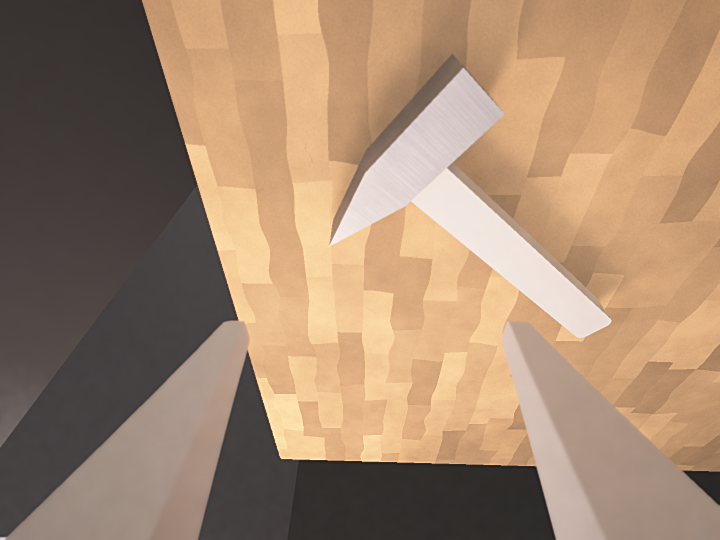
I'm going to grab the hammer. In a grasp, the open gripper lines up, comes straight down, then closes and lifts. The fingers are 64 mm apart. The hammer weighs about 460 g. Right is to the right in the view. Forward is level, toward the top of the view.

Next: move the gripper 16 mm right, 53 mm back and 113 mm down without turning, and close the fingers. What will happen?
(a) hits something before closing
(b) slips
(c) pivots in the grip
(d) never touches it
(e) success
a
